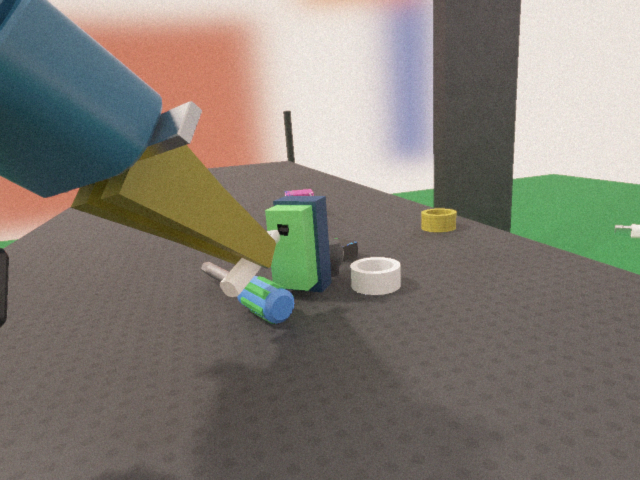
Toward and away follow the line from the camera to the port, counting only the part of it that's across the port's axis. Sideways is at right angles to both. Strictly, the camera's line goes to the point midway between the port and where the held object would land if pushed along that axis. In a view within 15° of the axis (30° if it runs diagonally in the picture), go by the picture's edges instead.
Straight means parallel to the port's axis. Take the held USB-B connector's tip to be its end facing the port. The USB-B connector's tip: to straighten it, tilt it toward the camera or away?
Away, by 14°.
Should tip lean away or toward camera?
away
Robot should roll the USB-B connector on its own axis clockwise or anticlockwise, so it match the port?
clockwise
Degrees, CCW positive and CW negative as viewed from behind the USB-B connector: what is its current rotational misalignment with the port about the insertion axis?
12°
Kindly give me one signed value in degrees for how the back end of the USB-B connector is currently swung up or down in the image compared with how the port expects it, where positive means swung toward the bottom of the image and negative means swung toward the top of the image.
+15°
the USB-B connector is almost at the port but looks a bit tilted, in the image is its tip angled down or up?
its tip is angled up.
